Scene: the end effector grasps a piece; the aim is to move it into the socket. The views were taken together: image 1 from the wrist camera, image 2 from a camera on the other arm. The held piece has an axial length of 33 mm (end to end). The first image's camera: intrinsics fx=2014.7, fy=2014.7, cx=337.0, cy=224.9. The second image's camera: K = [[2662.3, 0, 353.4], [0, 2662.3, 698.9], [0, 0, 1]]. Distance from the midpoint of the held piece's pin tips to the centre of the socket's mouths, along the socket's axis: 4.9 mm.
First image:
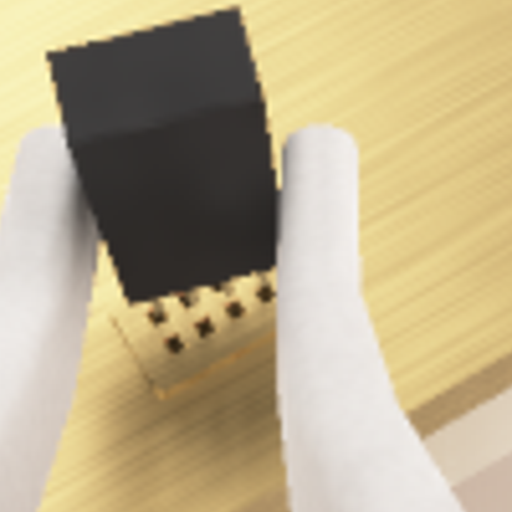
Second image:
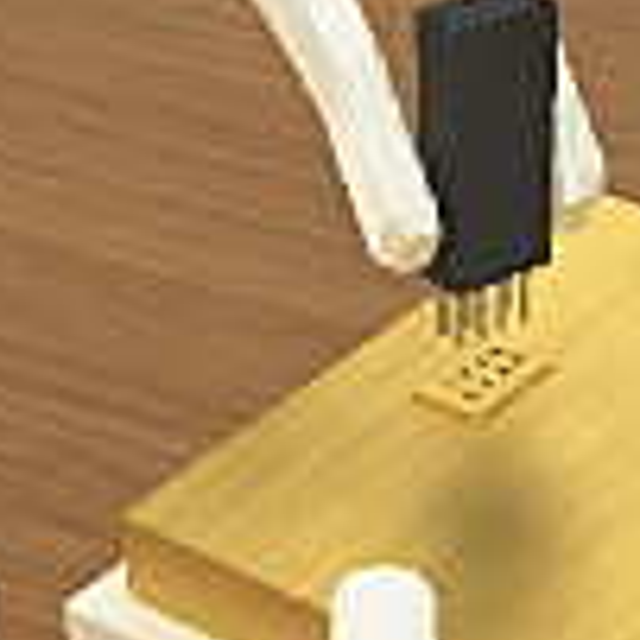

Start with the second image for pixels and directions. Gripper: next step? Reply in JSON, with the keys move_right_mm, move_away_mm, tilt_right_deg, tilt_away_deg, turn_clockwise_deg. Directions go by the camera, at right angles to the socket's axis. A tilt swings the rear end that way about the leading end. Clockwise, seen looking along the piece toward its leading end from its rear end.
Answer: {"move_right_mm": 0.0, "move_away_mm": 0.1, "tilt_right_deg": -1, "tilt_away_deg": -1, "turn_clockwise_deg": -16}
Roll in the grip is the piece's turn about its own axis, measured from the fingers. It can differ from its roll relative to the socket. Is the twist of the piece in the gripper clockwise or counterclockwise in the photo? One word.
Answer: counterclockwise
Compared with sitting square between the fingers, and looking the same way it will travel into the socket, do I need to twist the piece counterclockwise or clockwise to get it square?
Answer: clockwise
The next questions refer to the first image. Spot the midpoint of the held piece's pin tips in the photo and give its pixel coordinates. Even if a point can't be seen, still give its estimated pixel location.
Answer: x=207, y=279
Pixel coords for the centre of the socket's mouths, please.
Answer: x=211, y=304
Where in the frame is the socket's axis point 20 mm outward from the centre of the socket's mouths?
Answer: x=191, y=195
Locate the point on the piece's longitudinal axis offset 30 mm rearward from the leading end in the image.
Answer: x=159, y=96
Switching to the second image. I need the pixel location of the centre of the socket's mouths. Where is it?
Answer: x=484, y=371
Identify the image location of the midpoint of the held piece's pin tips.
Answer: x=483, y=328
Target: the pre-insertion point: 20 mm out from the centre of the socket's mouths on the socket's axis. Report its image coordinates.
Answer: x=482, y=187
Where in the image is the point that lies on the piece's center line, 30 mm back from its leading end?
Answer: x=487, y=34
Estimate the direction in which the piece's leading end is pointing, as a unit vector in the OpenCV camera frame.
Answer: [0.02, 0.79, 0.62]
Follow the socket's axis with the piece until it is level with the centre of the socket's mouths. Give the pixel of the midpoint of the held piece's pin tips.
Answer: x=484, y=371
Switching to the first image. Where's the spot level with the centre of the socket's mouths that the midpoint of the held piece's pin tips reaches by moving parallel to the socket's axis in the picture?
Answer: x=211, y=303
